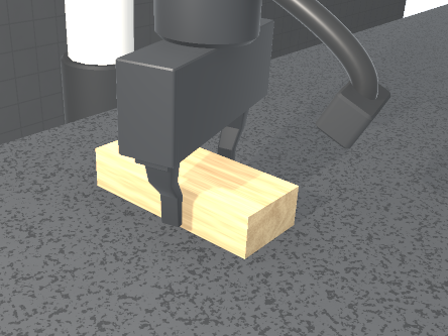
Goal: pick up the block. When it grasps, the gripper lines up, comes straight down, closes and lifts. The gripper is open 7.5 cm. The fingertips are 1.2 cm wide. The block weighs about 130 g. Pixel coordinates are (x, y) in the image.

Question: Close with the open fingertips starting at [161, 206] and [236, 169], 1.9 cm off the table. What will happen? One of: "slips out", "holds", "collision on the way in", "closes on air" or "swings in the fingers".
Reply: holds
